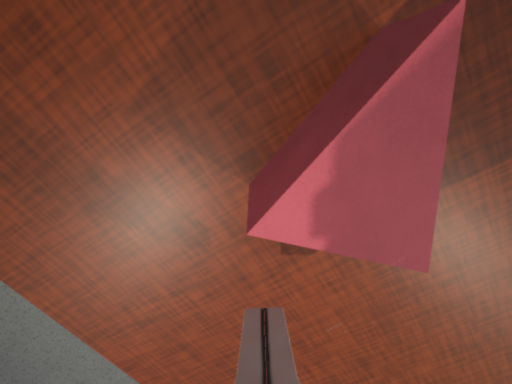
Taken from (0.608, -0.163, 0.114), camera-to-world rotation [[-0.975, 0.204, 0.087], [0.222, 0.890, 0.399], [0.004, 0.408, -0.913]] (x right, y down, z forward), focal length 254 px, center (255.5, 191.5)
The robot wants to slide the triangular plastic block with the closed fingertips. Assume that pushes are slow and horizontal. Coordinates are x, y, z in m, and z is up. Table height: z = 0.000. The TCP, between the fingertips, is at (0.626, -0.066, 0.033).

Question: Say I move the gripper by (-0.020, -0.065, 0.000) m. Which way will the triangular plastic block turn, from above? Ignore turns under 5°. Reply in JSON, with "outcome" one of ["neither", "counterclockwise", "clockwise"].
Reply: {"outcome": "clockwise"}

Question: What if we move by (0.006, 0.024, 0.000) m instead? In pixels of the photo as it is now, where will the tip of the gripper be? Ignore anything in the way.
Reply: (263, 353)

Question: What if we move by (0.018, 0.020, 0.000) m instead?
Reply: (236, 352)

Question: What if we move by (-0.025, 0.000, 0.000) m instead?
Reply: (319, 308)
